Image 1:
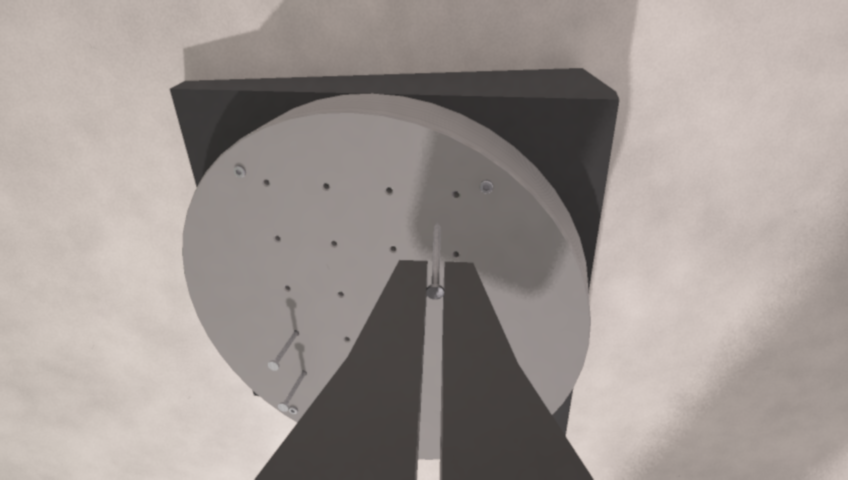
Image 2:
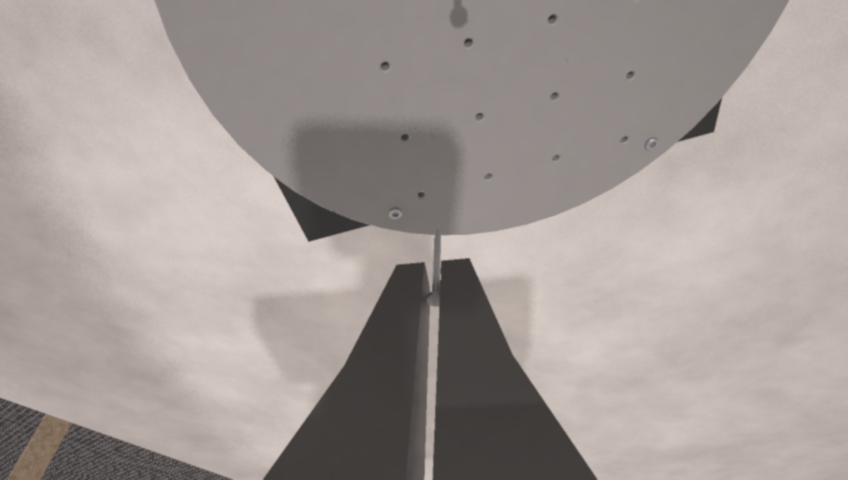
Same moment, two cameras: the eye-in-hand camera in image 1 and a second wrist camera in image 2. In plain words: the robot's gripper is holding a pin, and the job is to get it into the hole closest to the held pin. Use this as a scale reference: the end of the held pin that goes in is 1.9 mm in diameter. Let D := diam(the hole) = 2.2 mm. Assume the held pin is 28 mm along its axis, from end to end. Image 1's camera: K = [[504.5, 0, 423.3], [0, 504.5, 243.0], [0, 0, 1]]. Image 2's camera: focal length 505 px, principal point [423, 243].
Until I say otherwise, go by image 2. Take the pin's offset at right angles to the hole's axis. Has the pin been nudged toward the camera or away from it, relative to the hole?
Toward it

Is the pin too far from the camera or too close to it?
Too close to the camera, by 0.7 mm.

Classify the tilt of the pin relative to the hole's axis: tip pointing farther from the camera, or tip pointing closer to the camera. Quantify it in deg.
Farther, 8°

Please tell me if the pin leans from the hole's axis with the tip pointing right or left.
Right

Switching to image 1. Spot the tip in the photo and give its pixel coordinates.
[437, 222]

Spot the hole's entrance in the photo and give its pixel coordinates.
[455, 195]

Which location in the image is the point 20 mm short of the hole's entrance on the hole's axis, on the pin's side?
[442, 226]

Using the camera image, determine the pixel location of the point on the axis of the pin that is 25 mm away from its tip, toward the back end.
[435, 284]

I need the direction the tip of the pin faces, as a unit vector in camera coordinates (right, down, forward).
[0.04, -0.62, 0.79]

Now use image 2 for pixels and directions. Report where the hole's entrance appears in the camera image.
[421, 195]

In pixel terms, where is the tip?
[438, 228]

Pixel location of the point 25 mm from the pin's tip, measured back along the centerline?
[435, 291]

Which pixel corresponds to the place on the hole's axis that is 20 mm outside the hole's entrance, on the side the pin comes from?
[433, 241]

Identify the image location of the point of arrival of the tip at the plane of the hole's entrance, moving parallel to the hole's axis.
[427, 191]

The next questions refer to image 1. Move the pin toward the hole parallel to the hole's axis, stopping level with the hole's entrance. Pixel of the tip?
[448, 197]
